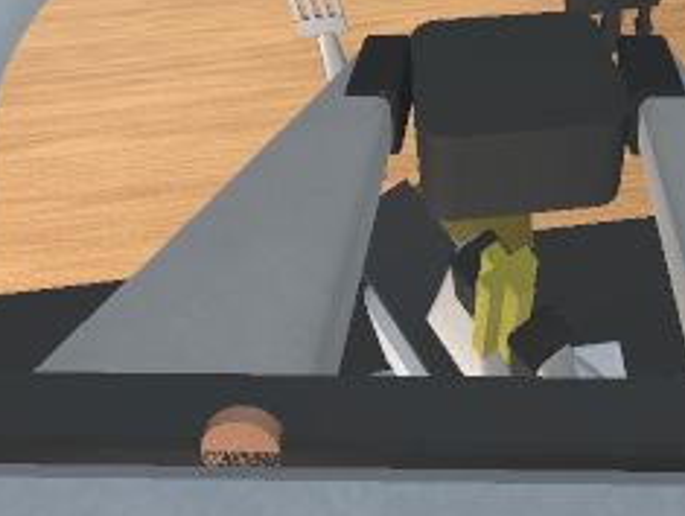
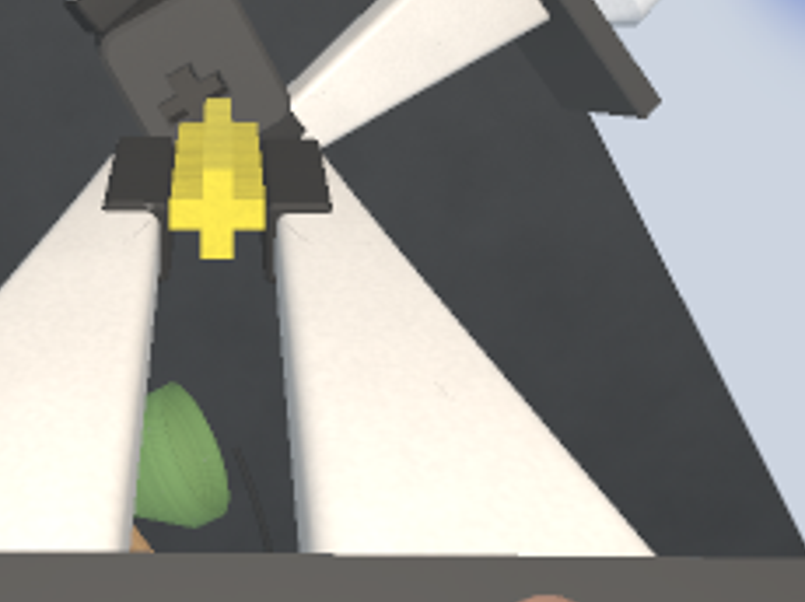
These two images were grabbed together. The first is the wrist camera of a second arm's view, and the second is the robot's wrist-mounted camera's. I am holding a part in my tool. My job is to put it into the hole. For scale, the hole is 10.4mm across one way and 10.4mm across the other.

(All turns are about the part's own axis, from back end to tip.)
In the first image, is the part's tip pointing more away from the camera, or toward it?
Toward
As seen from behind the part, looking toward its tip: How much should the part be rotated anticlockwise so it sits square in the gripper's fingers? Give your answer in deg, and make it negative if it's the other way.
0
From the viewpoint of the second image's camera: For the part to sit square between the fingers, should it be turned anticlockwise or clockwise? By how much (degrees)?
0 deg
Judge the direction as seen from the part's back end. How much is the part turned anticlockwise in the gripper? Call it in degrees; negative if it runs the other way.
0
